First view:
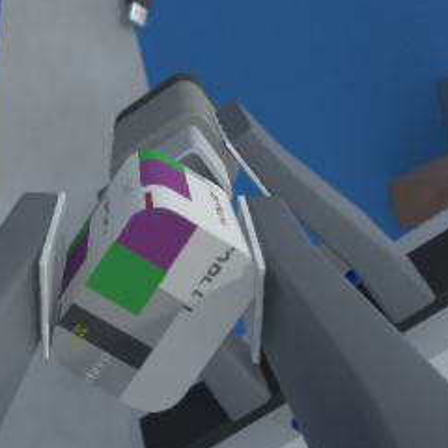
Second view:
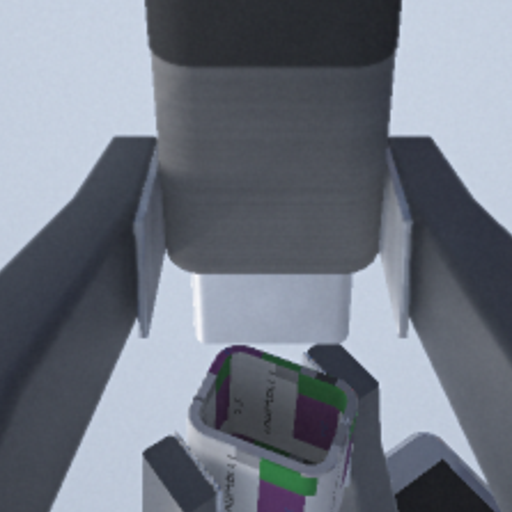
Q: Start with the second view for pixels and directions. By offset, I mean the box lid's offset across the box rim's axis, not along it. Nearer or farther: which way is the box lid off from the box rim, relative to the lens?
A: Farther
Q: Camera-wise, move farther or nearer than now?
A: Nearer
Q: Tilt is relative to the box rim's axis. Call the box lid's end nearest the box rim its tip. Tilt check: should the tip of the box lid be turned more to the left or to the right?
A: left
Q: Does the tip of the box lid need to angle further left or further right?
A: Further left
